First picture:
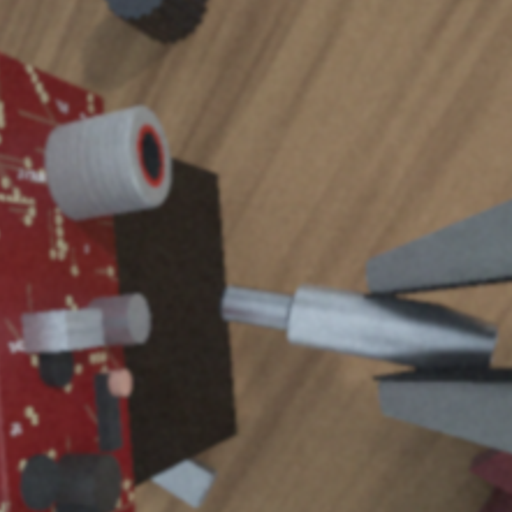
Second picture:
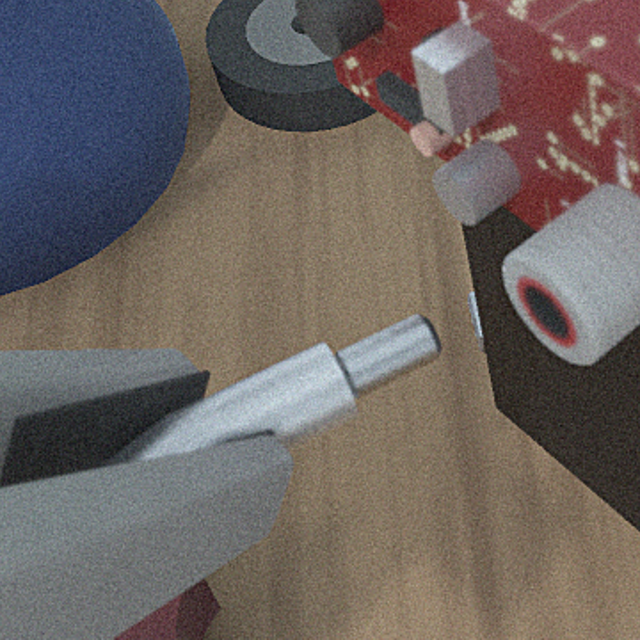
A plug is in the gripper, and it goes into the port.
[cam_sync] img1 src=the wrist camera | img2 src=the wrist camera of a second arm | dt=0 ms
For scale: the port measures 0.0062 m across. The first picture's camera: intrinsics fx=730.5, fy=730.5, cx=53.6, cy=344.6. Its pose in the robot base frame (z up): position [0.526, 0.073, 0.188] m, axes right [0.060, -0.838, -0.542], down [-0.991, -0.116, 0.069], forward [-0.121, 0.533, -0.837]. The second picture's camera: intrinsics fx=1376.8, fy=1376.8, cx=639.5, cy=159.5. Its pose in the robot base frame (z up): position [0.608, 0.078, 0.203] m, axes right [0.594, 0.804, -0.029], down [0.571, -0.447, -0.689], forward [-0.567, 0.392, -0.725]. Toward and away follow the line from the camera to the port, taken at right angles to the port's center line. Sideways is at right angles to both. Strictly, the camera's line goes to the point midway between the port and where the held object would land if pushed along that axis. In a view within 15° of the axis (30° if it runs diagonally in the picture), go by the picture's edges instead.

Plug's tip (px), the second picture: (433, 333)
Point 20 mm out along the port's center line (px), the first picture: (313, 121)
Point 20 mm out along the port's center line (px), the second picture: (376, 450)
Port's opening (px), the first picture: (151, 156)
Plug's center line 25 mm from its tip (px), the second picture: (214, 441)
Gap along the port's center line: 1.1 mm
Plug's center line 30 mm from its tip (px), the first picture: (448, 339)

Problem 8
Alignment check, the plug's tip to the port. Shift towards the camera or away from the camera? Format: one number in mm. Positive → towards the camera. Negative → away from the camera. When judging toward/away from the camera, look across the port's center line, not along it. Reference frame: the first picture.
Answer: 17.4
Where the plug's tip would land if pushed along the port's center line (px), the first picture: (217, 302)

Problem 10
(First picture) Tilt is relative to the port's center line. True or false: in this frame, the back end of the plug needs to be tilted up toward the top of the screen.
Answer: True

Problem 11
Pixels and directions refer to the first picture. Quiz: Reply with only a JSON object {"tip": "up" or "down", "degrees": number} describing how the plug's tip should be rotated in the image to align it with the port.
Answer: {"tip": "down", "degrees": 14}
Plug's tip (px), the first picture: (224, 301)

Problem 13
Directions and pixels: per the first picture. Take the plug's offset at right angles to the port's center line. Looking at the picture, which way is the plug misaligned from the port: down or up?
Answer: Down

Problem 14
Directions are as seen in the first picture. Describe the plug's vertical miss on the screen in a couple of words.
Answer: Too far down
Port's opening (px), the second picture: (546, 312)
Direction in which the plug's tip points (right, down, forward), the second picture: [0.85, -0.40, 0.35]
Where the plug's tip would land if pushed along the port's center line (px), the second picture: (441, 327)
